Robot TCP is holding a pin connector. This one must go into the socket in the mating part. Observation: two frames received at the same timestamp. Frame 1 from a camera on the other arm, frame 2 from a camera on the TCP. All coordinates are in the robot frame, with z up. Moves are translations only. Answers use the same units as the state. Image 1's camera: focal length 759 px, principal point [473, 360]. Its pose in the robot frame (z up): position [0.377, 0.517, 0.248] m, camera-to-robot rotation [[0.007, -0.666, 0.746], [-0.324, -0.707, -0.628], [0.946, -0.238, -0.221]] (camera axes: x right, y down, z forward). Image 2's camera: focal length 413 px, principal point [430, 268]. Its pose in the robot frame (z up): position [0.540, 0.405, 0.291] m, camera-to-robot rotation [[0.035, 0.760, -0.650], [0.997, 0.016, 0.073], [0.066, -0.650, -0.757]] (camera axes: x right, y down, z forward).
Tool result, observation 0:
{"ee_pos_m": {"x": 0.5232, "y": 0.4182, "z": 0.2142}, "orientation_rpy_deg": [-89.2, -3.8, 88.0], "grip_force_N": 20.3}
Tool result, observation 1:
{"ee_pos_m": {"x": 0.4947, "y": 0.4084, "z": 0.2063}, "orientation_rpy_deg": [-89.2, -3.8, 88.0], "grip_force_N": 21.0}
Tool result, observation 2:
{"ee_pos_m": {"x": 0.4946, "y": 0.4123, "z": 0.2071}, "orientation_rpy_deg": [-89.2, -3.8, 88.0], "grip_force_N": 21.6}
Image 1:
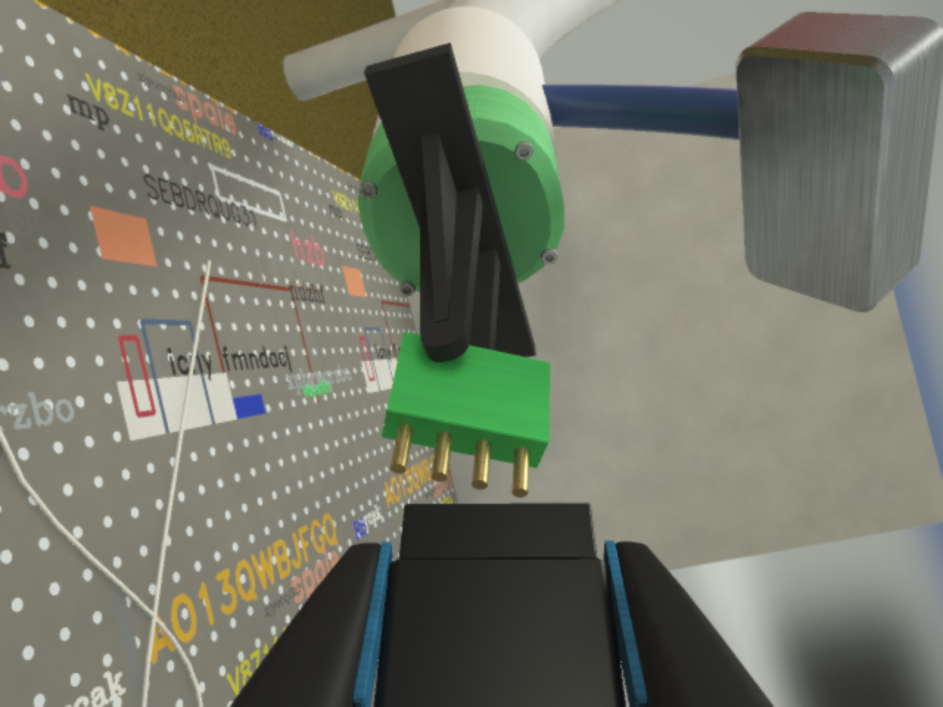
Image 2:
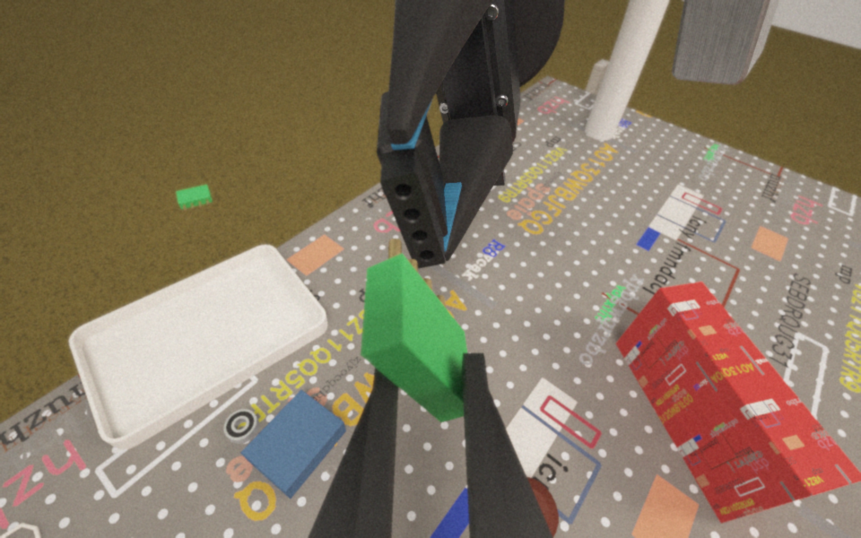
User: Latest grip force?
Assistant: 21.6 N

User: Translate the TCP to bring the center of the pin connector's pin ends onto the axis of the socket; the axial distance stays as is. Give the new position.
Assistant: {"x": 0.4945, "y": 0.4114, "z": 0.2143}
